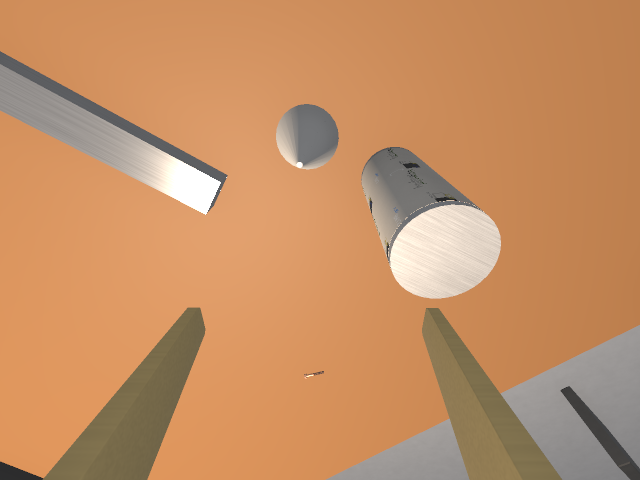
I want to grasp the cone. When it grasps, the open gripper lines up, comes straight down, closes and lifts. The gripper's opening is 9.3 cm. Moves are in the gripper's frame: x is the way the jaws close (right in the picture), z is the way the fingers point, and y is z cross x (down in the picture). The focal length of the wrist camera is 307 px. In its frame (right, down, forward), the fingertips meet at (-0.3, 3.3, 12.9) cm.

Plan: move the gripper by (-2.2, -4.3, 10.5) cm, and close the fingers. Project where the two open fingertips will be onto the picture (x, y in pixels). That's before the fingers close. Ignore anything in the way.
(213, 160) and (353, 159)

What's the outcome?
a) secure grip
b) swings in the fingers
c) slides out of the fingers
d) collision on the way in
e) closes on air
a

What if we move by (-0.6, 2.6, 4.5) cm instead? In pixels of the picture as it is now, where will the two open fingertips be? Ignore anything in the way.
(227, 300) and (384, 300)

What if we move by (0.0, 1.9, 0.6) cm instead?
(214, 340) and (413, 341)

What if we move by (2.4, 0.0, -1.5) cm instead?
(253, 345) and (500, 346)

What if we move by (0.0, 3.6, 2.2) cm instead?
(229, 342) and (401, 342)

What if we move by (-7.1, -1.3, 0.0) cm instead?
(23, 293) and (251, 293)

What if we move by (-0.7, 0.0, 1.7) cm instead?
(201, 294) and (398, 295)

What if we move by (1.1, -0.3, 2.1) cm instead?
(241, 284) and (435, 284)

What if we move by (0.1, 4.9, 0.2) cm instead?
(225, 390) and (410, 391)
